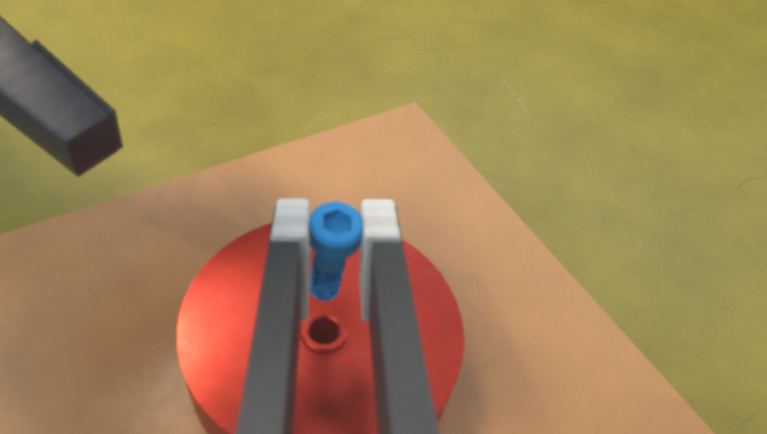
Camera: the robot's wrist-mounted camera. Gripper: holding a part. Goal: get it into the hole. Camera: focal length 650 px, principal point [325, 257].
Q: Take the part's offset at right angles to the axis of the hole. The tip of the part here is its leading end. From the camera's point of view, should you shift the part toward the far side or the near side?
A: The near side
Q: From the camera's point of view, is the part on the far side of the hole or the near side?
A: The far side
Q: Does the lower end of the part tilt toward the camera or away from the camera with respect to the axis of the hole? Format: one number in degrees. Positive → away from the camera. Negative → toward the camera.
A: +5
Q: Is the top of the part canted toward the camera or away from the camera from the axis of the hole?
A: toward
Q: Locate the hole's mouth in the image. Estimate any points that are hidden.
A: [324, 329]
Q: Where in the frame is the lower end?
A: [324, 288]
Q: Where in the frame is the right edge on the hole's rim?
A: [339, 330]
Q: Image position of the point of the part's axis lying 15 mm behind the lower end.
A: [330, 256]
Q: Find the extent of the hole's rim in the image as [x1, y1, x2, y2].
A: [308, 316, 339, 342]
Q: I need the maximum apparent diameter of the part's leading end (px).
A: 30 px
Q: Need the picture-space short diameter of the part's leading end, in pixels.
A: 26 px
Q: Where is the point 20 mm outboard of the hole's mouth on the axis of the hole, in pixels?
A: [326, 287]
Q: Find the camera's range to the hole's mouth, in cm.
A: 18.1 cm
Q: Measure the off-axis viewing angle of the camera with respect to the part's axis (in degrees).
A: 30°
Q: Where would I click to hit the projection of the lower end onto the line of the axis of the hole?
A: [326, 292]
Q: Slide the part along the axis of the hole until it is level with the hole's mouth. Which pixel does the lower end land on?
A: [322, 325]
